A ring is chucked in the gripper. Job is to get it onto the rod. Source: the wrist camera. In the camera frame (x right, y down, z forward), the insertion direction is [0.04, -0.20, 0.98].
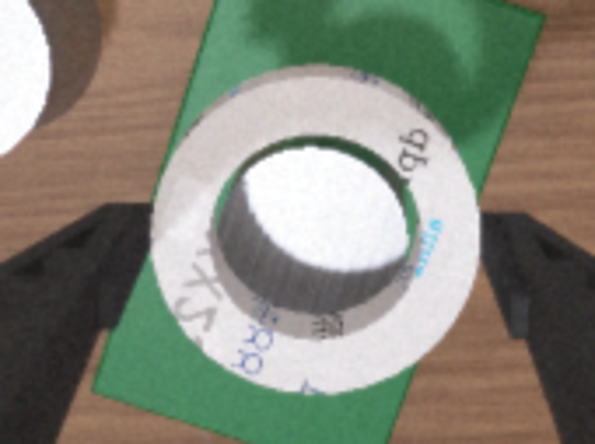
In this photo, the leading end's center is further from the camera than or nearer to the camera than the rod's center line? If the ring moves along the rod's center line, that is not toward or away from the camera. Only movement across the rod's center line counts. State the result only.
Nearer
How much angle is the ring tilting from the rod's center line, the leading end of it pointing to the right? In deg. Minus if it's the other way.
-2
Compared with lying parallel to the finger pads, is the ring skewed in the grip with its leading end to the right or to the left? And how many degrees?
0°
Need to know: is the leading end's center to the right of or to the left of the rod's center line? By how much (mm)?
0 mm
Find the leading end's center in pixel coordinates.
[316, 217]
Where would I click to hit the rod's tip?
[311, 241]
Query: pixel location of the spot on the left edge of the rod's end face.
[218, 225]
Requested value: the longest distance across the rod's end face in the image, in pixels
190 px
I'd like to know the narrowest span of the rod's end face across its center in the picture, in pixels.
180 px
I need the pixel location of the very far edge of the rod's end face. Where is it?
[297, 329]
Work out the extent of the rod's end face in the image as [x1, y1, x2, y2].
[217, 149, 406, 330]
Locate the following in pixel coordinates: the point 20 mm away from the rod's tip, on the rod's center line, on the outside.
[303, 292]
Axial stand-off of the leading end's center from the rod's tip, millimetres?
8 mm
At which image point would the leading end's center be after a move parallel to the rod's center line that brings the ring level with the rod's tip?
[318, 201]
